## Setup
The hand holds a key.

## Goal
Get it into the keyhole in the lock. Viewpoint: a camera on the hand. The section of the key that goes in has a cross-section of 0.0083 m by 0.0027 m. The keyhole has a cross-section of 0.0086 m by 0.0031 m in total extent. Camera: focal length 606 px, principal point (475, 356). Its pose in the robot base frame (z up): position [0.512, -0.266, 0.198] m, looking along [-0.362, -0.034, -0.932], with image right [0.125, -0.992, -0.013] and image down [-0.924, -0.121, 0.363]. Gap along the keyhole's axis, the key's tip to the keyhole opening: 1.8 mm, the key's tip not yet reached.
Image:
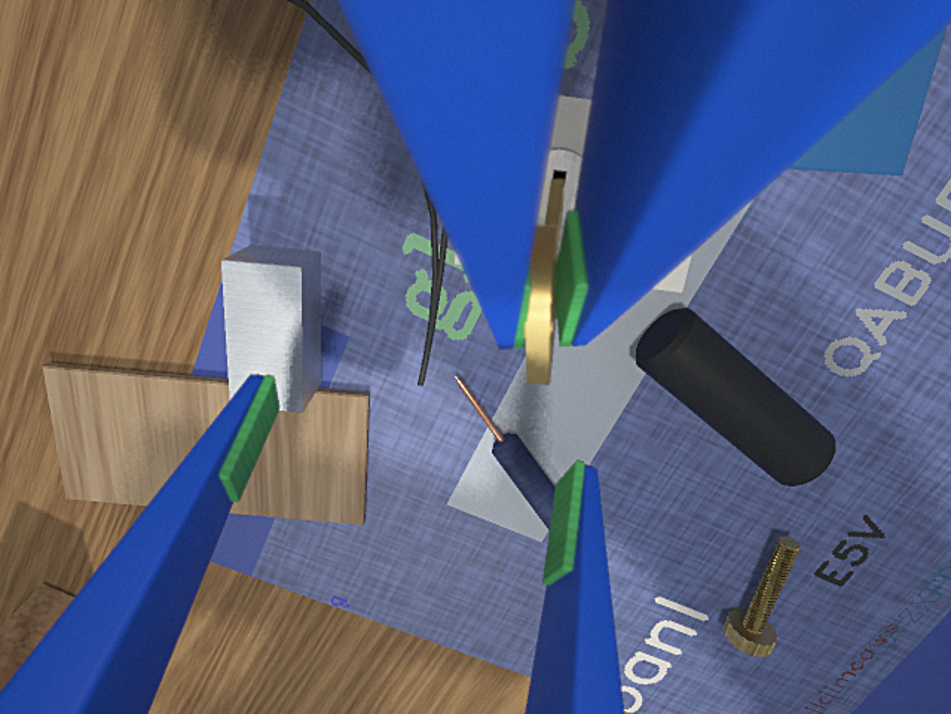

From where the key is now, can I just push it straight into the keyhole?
Not yet. Tilt the key's rear end 9° to the right and 20° toward the top of the picture, pivoting on its tip. Twist it 9° clockwise, as seen from its rear end. Then slide it straight in.
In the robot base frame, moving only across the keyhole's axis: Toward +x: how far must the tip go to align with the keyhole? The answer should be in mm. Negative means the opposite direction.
0.0
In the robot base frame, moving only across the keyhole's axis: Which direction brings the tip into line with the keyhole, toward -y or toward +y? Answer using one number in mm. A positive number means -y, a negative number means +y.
0.0
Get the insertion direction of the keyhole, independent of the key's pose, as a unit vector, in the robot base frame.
[0.00, 0.00, -1.00]
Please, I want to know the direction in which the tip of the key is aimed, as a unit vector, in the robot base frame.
[0.35, -0.11, -0.93]
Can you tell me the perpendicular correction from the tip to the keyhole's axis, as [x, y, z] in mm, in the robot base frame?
[0.0, 0.0, 0.0]
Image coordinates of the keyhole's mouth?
(557, 189)
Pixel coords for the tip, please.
(558, 190)
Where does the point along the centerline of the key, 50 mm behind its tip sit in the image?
(540, 323)
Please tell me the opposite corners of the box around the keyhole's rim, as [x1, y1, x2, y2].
[547, 169, 567, 209]
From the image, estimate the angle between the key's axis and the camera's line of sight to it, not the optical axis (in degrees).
26°
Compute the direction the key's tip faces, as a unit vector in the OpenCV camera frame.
[0.16, -0.65, 0.74]
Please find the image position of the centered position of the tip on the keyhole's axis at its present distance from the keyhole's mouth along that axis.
(557, 190)
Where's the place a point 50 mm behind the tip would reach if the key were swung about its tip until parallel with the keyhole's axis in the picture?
(595, 226)
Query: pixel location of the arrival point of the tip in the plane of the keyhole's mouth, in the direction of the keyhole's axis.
(557, 189)
